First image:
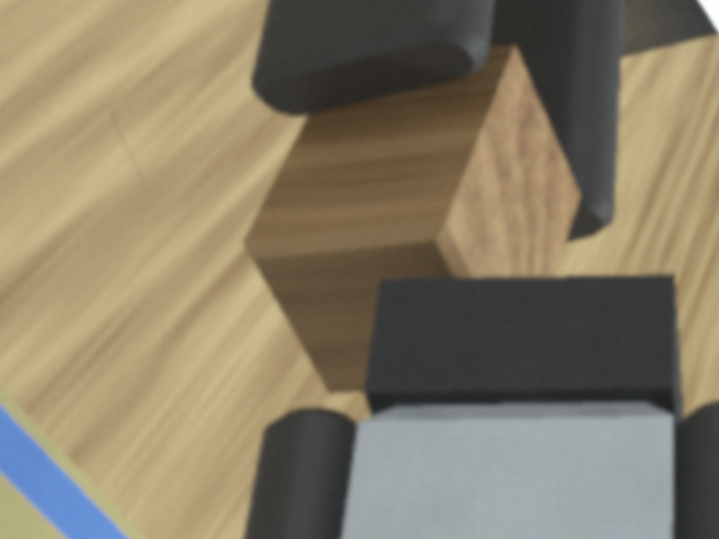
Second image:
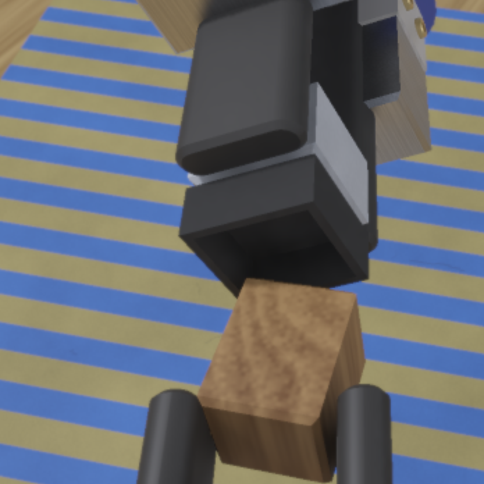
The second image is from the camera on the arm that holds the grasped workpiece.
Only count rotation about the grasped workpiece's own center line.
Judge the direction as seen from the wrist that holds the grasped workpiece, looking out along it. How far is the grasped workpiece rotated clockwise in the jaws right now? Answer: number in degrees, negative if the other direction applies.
-3.2

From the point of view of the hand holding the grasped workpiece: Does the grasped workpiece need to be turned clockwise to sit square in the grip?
yes

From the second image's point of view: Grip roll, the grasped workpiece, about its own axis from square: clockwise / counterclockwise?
counterclockwise

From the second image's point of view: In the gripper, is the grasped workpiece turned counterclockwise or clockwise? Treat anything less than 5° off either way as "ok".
ok
